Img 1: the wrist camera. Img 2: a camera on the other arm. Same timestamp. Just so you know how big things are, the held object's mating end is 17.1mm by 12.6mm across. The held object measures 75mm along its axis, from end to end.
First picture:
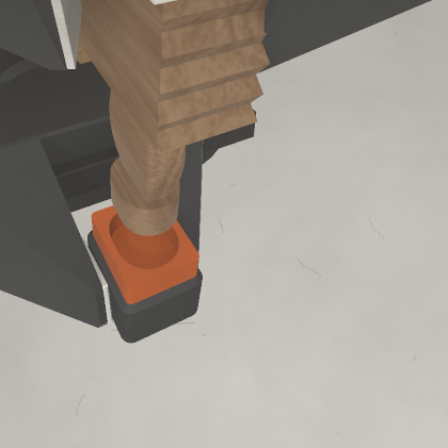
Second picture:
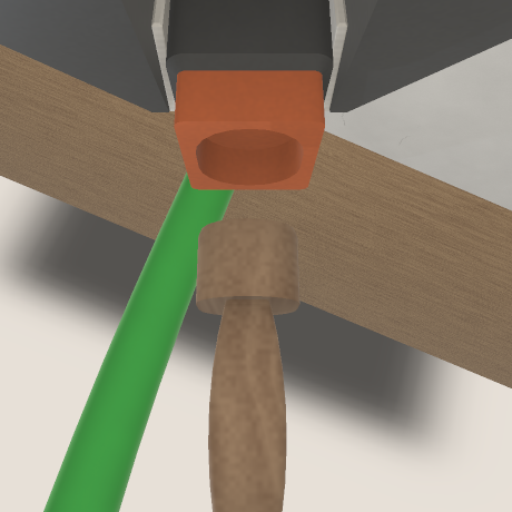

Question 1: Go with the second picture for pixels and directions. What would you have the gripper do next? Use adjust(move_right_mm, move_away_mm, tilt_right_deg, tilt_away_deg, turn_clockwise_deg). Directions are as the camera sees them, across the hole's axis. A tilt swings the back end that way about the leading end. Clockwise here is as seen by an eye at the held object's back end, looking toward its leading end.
adjust(0.2, -0.4, 0, 0, 0)

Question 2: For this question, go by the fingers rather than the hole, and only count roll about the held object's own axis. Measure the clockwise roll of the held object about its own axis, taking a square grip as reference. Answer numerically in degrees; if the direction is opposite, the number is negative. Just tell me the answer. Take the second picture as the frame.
-27
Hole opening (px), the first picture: [143, 234]
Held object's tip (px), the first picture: [144, 206]
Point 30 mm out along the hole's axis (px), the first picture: [145, 141]
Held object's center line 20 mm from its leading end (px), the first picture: [145, 140]
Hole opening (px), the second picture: [249, 160]
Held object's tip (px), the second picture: [247, 236]
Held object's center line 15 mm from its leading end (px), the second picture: [247, 357]
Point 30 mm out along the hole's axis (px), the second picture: [249, 394]
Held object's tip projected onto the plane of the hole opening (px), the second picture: [248, 161]
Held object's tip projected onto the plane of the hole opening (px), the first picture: [143, 236]

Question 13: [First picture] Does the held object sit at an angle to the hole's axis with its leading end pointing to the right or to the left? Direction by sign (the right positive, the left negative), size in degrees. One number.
0
